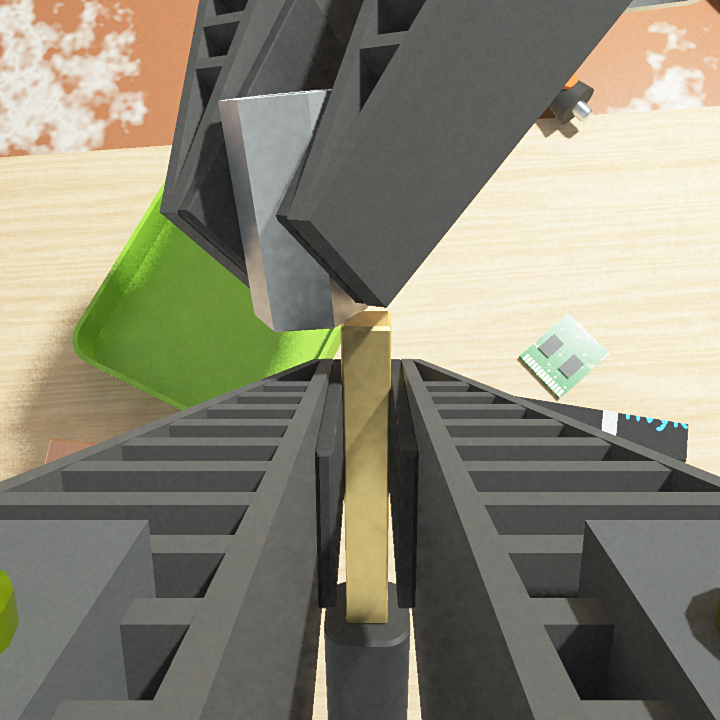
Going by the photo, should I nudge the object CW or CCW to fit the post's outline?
Nudge it 1.7° CCW.

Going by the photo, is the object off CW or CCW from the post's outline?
It's off 1.7° CW.

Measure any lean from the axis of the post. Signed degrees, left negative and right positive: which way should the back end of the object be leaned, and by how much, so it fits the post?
+4.9°

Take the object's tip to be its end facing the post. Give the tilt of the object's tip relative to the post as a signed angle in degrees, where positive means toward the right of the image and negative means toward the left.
+4.9°

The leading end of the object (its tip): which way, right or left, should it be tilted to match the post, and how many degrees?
Left, 4.9°

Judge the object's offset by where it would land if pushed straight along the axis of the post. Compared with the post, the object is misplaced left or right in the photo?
Left

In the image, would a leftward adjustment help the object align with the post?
No

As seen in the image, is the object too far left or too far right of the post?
Too far left
